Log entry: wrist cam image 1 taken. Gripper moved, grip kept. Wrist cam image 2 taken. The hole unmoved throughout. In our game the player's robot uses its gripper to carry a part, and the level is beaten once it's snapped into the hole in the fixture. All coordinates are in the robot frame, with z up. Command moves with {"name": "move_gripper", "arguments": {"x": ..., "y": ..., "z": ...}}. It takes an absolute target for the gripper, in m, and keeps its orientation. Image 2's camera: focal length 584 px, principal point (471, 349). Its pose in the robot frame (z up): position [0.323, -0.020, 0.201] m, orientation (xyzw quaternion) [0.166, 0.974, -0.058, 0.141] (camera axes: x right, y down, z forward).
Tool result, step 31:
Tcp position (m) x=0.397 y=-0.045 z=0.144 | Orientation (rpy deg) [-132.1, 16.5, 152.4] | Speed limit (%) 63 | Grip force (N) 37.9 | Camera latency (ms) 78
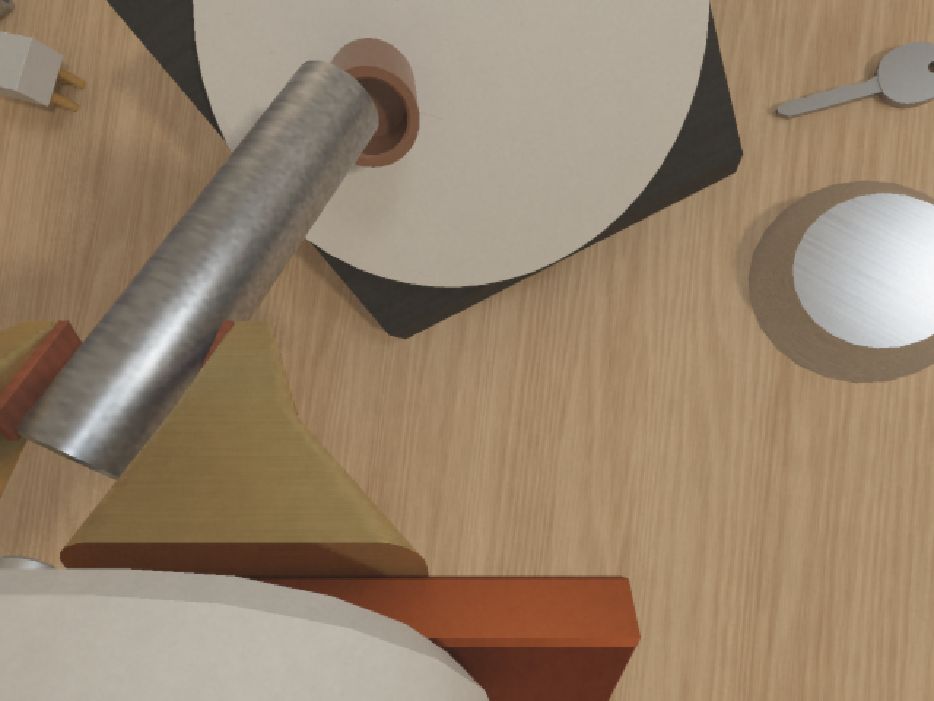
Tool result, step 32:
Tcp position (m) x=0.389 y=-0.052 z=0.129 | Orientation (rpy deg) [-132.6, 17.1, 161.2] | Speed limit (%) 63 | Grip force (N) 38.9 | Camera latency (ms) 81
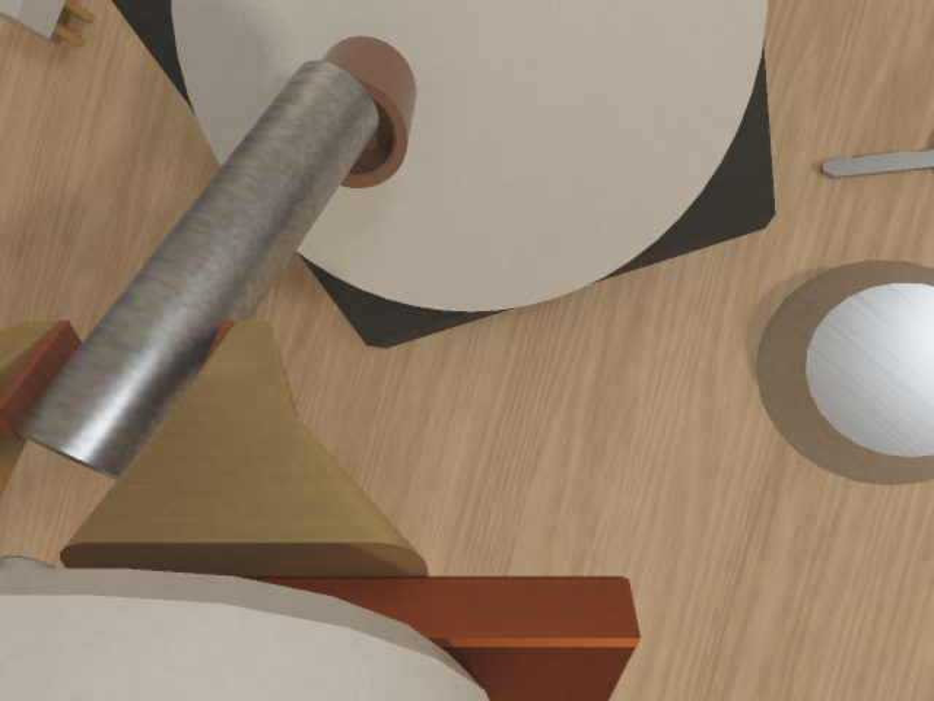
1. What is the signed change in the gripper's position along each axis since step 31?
x=-0.008 y=-0.007 z=-0.015
